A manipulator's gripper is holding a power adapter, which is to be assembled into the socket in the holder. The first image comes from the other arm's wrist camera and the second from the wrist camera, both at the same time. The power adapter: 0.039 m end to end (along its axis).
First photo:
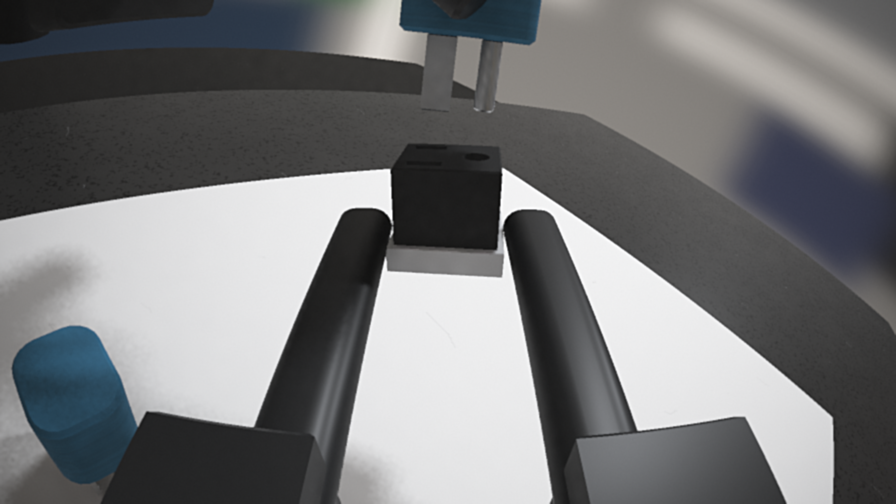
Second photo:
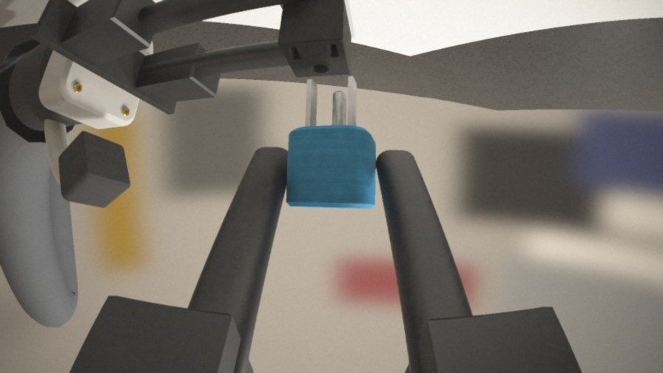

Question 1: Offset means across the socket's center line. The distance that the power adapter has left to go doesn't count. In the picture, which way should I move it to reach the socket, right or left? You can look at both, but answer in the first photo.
left

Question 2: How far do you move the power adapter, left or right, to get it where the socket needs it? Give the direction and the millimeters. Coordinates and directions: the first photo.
1.6 mm left

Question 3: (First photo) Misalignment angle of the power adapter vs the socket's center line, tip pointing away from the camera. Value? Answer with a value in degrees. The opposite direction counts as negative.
+1

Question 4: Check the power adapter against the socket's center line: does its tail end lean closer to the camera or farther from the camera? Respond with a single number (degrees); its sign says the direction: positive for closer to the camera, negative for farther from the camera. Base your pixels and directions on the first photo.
+1

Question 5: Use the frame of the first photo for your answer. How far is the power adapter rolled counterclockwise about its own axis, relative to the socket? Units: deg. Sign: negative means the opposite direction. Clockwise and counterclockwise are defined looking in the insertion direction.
+4

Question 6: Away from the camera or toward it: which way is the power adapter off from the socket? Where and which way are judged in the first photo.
away

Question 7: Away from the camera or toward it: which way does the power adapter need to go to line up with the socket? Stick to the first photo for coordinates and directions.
toward
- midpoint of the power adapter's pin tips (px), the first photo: (458, 107)
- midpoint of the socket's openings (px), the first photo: (450, 155)
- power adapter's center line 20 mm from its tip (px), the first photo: (468, 22)
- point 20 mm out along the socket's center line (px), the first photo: (451, 66)
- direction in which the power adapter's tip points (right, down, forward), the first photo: [-0.11, 0.86, 0.49]
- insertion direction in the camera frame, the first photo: [-0.01, 0.88, 0.48]
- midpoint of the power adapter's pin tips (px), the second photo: (335, 86)
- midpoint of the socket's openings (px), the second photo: (316, 60)
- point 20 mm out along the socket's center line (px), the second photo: (313, 114)
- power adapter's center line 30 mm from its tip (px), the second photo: (333, 178)
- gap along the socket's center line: 9.9 mm
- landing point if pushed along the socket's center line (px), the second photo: (336, 61)
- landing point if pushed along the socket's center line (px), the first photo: (457, 148)

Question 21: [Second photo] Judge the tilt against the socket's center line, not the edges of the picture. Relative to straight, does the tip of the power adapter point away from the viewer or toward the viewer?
toward

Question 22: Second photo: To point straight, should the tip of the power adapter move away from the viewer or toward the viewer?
away
